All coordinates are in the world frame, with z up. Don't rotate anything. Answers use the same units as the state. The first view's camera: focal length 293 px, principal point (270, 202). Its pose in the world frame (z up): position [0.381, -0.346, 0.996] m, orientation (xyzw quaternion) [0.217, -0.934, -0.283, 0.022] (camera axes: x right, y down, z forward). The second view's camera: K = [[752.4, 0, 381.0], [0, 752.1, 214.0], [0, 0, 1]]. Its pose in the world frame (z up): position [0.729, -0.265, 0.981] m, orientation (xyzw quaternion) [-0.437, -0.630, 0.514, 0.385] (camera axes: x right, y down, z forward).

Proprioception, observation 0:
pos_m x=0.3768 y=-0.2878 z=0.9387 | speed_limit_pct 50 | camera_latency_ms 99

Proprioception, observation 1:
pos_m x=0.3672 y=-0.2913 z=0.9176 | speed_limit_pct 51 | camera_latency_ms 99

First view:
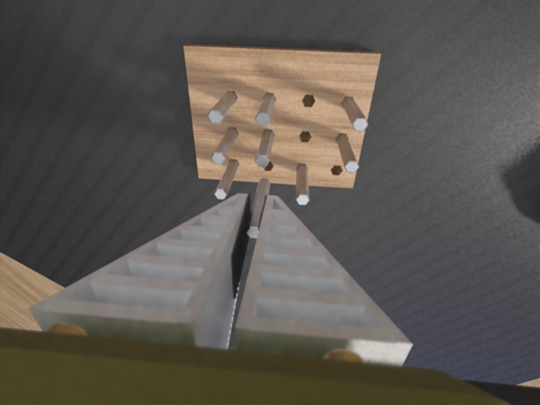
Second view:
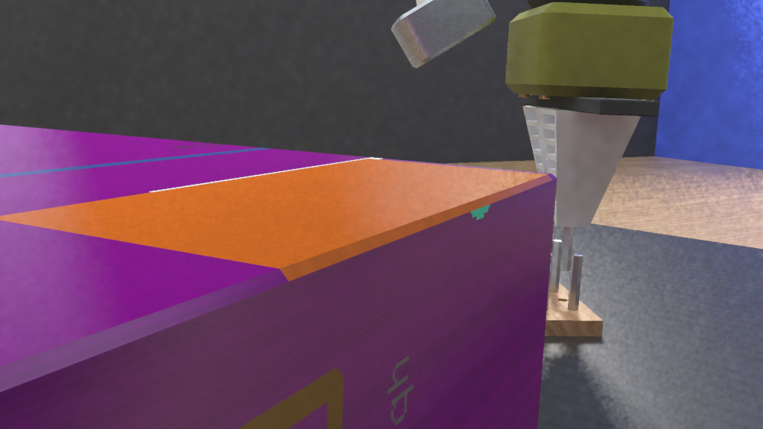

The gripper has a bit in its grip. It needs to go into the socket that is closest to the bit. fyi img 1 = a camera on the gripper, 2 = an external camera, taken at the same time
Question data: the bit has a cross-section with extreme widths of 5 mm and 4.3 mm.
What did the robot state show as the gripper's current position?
x=0.3672 y=-0.2913 z=0.9176
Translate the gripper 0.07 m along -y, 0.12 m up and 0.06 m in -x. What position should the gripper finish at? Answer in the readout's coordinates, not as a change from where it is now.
x=0.3072 y=-0.3613 z=1.0376
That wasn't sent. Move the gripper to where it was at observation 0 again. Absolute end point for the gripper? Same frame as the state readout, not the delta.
x=0.3768 y=-0.2878 z=0.9387
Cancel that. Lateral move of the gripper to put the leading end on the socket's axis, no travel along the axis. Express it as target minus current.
x=0.0000 y=0.0000 z=0.0000
